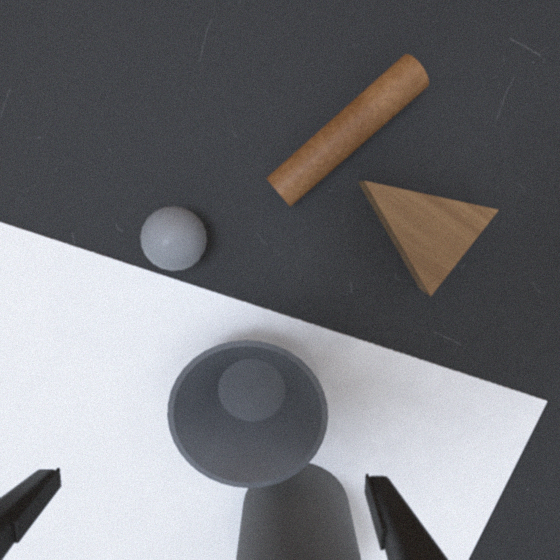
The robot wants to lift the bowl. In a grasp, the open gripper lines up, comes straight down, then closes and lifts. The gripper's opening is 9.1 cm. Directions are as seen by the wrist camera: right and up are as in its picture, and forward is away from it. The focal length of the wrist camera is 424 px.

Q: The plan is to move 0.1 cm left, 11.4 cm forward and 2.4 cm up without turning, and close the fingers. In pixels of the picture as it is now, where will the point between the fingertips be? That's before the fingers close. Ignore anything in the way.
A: [243, 342]

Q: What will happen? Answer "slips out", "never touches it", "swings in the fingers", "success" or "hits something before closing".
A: slips out

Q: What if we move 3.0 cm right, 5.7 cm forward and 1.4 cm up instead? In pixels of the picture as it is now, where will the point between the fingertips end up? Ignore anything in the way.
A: [303, 384]

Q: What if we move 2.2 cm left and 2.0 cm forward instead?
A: [158, 452]

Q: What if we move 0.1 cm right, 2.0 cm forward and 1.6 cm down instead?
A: [225, 499]

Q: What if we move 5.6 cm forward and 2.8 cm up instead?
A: [233, 353]

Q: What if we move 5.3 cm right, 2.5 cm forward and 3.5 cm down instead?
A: [372, 544]

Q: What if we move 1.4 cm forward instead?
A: [219, 459]

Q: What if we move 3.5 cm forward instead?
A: [227, 436]

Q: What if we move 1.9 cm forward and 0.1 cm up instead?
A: [221, 450]
